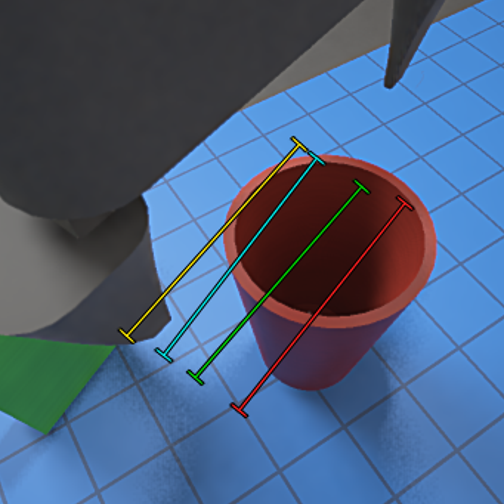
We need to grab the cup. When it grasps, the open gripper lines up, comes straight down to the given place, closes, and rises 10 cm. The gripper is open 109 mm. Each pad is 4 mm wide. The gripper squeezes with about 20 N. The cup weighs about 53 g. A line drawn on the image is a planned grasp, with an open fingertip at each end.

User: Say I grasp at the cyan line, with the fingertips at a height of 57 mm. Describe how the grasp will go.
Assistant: It slips out as the fingers close.
